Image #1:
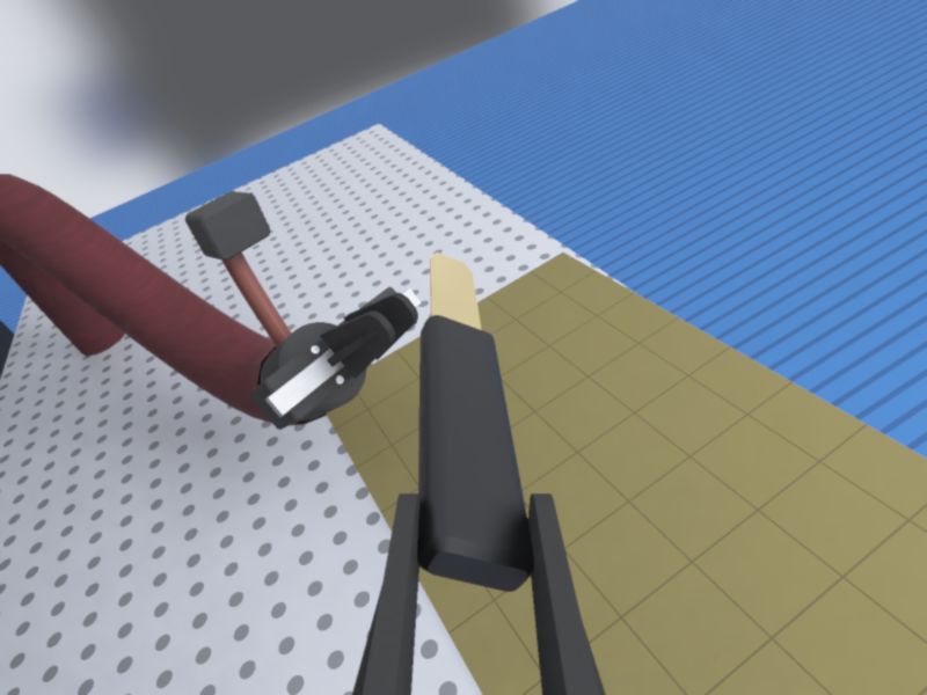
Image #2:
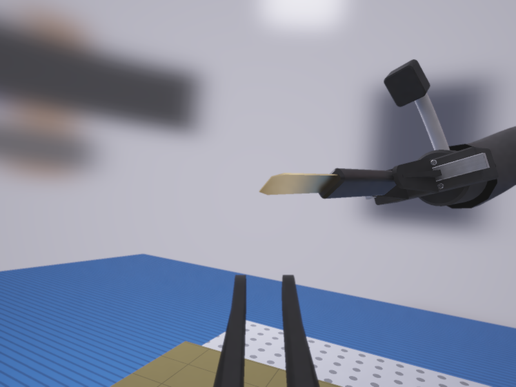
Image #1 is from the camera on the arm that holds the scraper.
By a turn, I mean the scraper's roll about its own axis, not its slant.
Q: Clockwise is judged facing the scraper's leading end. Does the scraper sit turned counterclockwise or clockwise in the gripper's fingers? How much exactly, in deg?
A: 24 deg counterclockwise

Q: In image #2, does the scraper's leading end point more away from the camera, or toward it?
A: toward

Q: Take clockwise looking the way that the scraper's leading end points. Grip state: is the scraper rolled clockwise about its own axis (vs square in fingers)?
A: yes

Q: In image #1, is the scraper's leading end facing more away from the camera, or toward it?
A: away

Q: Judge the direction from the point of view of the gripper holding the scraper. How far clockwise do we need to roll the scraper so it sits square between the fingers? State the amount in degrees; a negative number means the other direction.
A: -24
